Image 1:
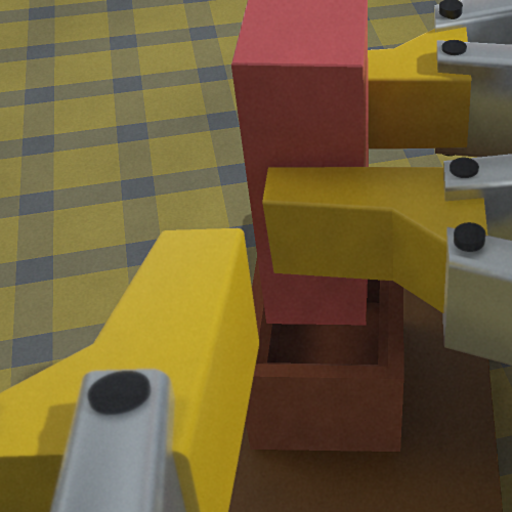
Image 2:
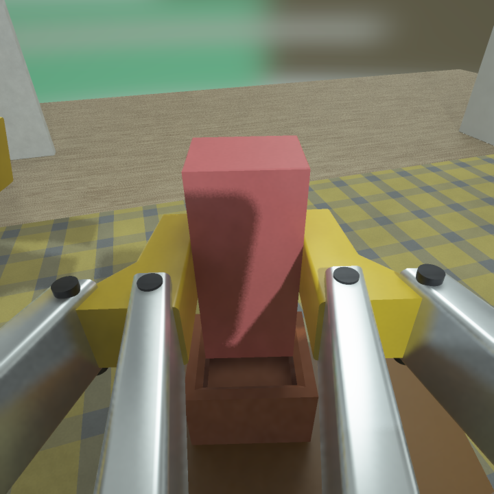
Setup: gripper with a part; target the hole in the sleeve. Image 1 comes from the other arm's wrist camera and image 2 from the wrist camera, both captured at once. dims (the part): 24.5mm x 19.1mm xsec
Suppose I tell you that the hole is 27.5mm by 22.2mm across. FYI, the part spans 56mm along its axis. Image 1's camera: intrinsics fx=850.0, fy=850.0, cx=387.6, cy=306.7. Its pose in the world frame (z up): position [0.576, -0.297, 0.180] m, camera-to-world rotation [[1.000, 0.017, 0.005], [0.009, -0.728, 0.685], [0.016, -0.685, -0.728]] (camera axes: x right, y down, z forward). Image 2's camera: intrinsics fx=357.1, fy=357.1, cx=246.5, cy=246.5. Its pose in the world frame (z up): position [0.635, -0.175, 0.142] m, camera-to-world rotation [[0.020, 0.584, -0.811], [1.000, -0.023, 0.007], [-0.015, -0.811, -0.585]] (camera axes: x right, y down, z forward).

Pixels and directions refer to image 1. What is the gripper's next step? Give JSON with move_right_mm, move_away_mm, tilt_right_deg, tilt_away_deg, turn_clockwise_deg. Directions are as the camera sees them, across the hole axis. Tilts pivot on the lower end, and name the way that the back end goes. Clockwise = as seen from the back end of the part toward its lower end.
{"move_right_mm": 0.9, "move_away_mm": -0.1, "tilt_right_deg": 0, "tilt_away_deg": 0, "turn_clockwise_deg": 0}
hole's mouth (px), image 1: [326, 306]
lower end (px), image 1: [320, 280]
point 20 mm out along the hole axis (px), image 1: [322, 235]
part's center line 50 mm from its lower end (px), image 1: [305, 59]
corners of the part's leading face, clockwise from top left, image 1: [279, 239], [368, 240], [365, 325], [266, 324]
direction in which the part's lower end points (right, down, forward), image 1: [-0.01, 0.69, 0.73]
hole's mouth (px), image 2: [249, 350]
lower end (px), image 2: [248, 331]
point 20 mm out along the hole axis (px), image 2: [248, 305]
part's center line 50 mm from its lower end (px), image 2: [245, 178]
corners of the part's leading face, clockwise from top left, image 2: [210, 309], [285, 307], [292, 356], [205, 359]
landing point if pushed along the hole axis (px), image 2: [248, 348]
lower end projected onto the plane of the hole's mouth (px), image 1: [321, 306]
